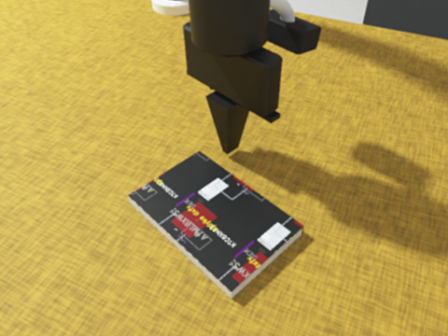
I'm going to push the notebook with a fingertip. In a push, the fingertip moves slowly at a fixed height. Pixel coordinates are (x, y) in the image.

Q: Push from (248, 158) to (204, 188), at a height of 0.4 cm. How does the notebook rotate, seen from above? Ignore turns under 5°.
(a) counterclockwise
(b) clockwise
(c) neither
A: a

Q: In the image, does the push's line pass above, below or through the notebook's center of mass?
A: Above it

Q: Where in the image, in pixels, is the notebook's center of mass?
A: (212, 214)

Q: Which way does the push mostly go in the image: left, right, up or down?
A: left
